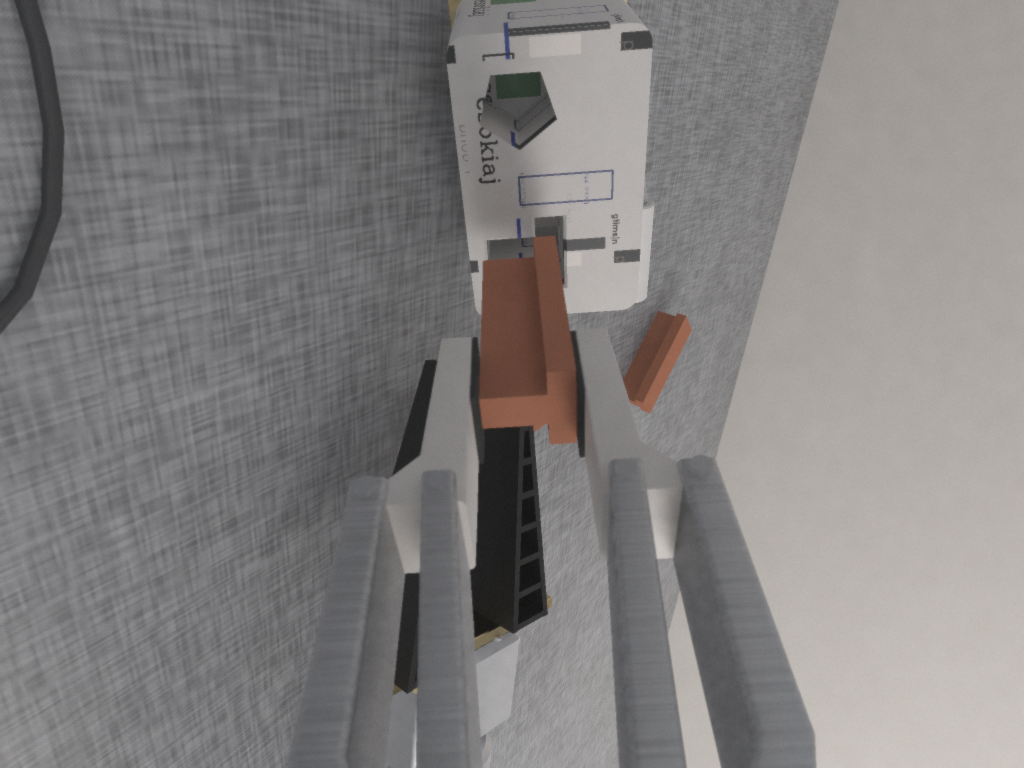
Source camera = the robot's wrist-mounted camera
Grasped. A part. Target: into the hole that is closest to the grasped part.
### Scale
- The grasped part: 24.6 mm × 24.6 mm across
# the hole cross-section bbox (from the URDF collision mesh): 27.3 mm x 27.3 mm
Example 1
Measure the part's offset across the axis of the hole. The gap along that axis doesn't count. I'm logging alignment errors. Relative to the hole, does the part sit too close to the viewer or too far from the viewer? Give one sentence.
It sits too close to the viewer.
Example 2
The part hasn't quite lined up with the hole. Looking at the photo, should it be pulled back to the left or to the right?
It should be pulled back to the right.
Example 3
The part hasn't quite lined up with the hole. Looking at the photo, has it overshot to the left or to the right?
It has overshot to the left.
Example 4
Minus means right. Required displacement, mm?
-2.4 mm
